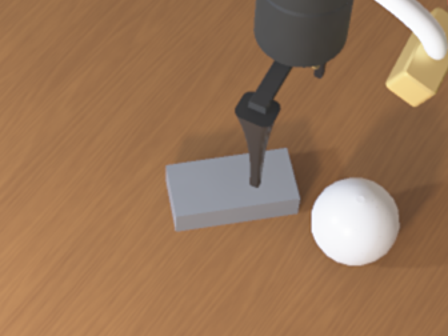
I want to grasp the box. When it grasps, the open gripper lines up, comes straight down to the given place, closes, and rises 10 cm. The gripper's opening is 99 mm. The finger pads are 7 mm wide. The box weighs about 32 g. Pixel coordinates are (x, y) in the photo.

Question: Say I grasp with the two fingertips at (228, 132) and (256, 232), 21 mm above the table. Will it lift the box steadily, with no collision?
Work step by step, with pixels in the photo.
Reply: Way in: clear.
The fingers overlap it by 4 mm from their tips.
Width at the pads: 49 mm
Once gripped, the pads press on it head-on.
Weight: about 32 g
Center of mass: (231, 189), 9 mm horizontally from the middle of where it's gripped
The pads can hold that.
Answer: Yes
